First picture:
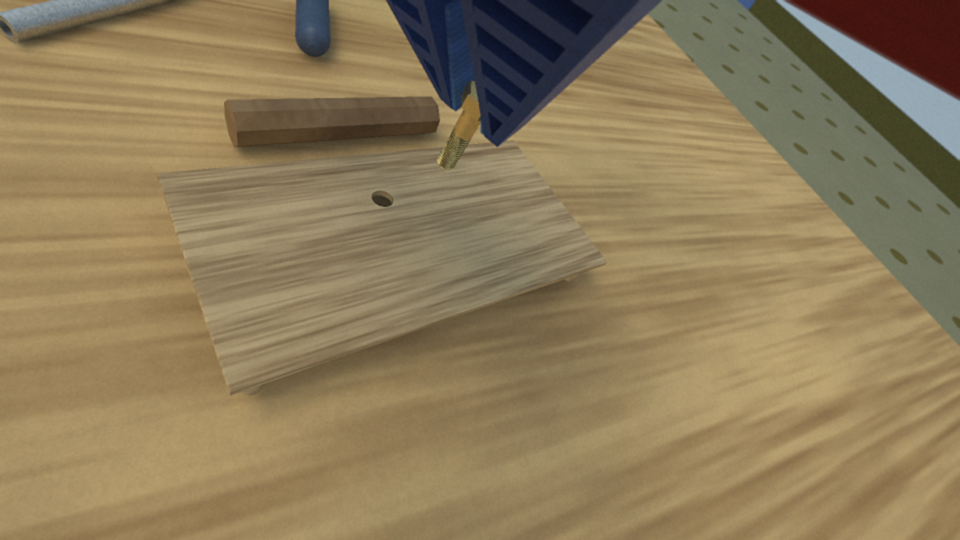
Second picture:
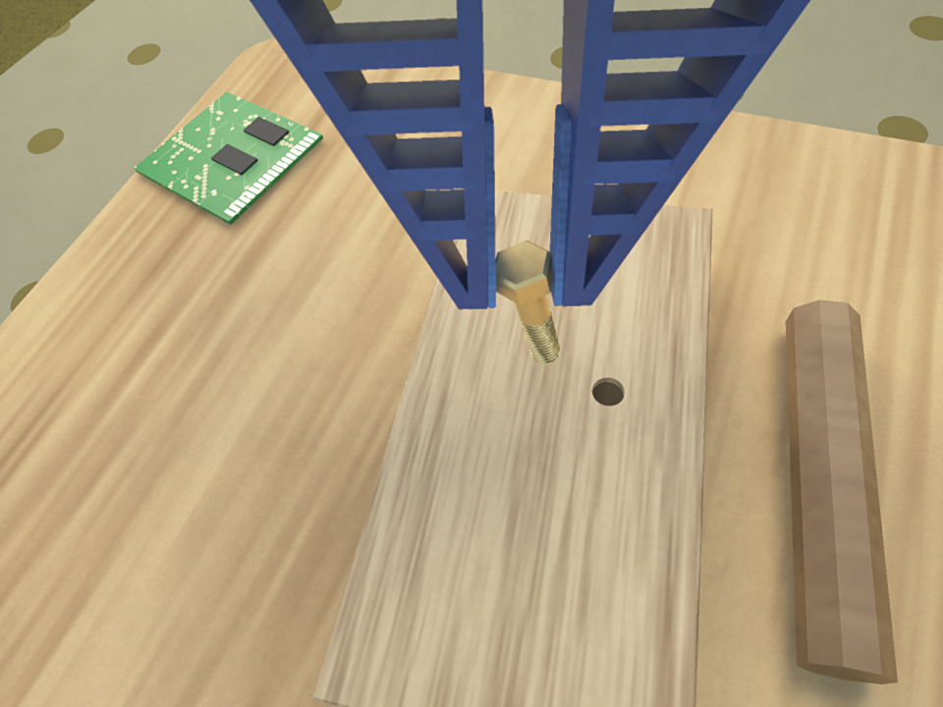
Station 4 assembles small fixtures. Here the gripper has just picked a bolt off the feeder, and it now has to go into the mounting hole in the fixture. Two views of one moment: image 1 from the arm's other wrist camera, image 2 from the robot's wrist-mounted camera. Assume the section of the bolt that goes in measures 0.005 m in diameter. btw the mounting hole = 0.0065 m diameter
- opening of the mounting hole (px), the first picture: (382,198)
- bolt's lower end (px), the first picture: (445,162)
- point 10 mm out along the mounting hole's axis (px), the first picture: (390,173)
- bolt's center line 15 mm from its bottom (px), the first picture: (469,121)
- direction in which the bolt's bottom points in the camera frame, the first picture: [-0.42, 0.45, 0.79]
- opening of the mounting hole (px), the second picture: (608,391)
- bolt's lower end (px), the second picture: (546,353)
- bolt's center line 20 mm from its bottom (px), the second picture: (525,278)
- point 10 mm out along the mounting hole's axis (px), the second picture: (612,367)
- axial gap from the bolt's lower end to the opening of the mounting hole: 23.9 mm
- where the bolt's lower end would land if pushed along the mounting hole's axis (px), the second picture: (545,413)
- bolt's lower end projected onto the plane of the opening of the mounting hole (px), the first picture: (420,224)
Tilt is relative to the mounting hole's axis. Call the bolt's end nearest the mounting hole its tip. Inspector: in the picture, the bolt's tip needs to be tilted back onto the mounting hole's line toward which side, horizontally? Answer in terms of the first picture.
Right
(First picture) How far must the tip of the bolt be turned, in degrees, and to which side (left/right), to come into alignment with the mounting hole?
5 degrees, right
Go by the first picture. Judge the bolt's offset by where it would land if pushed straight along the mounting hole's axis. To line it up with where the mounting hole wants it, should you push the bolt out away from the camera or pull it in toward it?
Push out
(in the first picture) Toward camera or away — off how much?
4.5 mm toward the camera.
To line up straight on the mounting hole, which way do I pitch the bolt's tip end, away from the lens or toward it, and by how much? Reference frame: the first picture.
Toward the lens, 7°
